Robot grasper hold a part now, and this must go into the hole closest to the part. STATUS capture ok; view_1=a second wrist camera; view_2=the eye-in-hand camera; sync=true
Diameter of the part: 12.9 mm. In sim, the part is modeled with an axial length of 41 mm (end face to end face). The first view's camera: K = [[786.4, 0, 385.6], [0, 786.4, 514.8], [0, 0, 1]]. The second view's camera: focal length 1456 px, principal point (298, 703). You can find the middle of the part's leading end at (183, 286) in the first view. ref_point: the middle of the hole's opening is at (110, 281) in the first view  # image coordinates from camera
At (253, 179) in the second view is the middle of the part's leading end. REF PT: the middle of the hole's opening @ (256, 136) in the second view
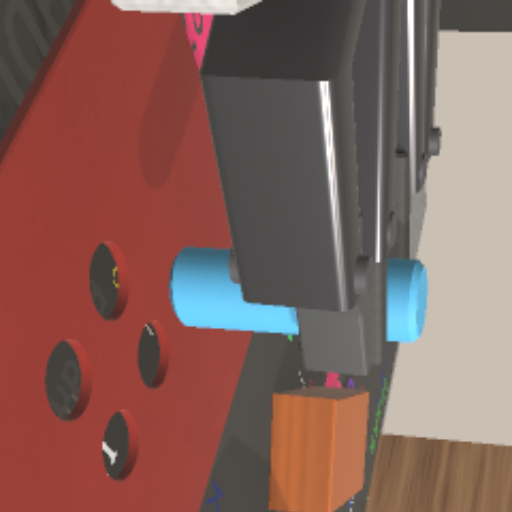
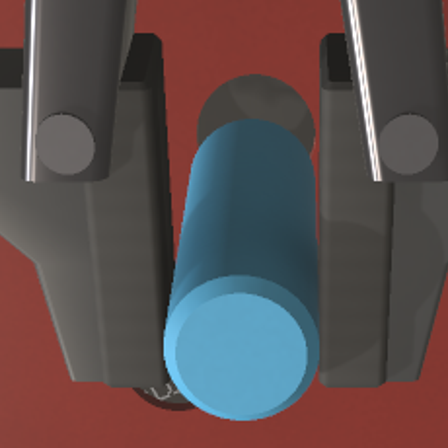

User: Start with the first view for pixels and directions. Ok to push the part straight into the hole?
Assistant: Yes. It's lined up and straight, so push it straight in.
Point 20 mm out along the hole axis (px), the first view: (221, 289)
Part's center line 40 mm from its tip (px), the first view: (418, 301)
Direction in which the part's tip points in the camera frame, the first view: [-0.98, -0.11, 0.17]
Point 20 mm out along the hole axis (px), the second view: (251, 203)
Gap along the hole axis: 13 mm
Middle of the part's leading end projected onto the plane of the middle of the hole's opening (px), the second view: (256, 136)
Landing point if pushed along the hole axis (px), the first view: (110, 281)
